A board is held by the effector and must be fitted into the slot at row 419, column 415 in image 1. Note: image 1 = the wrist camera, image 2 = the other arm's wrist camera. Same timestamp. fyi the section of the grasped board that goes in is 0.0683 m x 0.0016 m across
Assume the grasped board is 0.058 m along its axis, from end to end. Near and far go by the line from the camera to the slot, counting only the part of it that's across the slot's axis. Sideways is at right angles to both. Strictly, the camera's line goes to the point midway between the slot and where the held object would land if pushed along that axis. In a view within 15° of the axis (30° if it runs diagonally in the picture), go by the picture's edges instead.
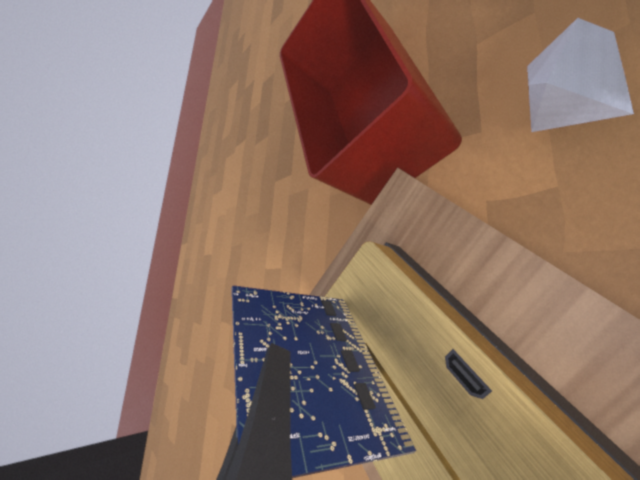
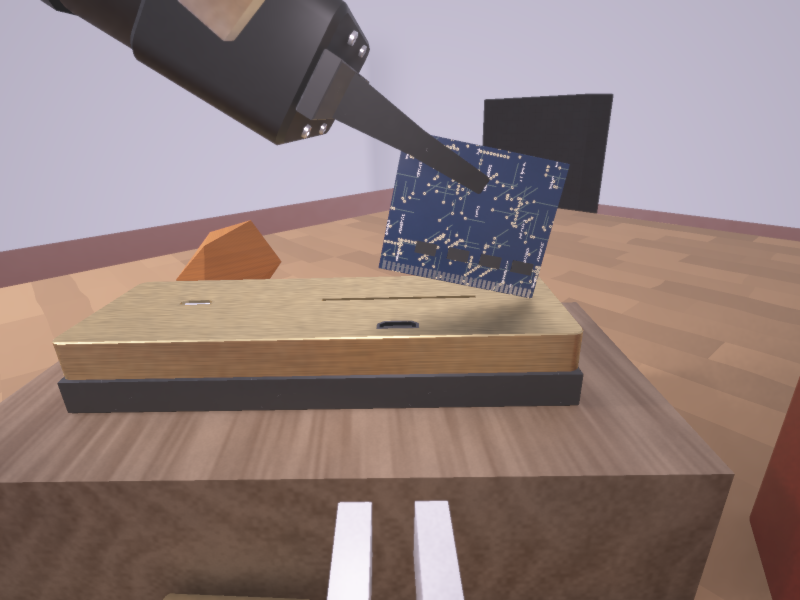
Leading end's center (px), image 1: x=371, y=358
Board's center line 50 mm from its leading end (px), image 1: x=256, y=357
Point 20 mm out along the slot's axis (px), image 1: x=386, y=433
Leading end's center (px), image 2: x=455, y=283
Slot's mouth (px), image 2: x=398, y=298
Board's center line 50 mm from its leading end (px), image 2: x=483, y=166
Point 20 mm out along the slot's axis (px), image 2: x=397, y=255
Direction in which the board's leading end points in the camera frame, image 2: [-0.20, 0.95, 0.24]
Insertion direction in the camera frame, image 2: [0.03, 0.93, 0.38]
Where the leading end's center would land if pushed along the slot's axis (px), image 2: x=454, y=300
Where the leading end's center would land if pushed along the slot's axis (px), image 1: x=381, y=356
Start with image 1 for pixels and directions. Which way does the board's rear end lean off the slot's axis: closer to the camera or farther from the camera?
Farther
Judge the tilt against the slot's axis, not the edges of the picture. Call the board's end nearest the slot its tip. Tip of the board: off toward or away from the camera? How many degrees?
Toward, 12.1°
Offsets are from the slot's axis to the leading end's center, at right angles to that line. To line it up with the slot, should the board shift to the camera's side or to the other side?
the camera's side
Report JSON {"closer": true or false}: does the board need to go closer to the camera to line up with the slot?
{"closer": true}
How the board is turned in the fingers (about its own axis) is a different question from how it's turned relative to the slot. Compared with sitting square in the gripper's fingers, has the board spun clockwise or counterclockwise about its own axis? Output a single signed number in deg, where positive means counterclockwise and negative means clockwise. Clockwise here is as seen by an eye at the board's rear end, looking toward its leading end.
-0.9
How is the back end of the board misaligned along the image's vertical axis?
Tilted up
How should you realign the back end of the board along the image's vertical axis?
Tilt it down
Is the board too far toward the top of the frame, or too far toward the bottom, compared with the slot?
Too far toward the top
